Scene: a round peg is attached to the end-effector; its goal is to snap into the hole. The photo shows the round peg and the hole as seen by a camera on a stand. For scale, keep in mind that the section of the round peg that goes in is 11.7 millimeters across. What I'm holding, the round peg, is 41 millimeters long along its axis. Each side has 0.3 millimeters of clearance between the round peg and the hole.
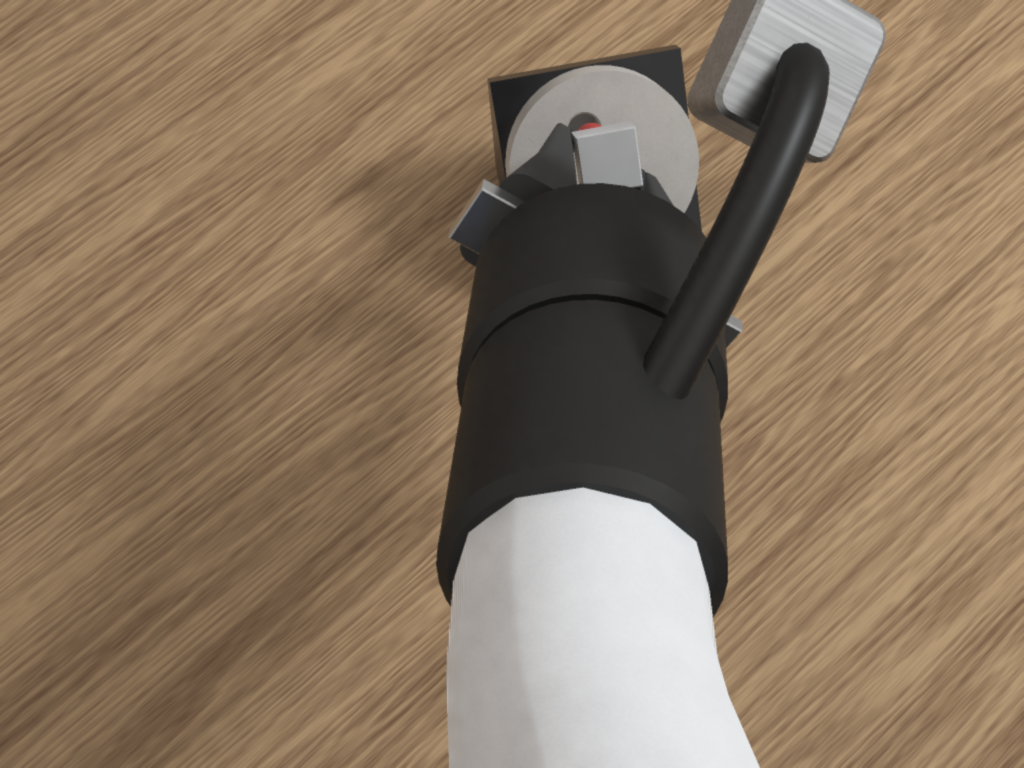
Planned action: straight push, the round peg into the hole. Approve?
Yes. It's lined up and straight, so push it straight in.
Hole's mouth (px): (583, 130)
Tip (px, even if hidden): (590, 138)
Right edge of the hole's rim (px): (600, 129)
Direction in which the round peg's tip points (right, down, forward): [-0.10, -0.35, 0.93]
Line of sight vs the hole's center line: 14 degrees
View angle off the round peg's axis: 14 degrees
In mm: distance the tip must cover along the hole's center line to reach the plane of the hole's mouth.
Hard to tell from nearly end-on: about 0 to 40 mm. A look from the side would settle it.
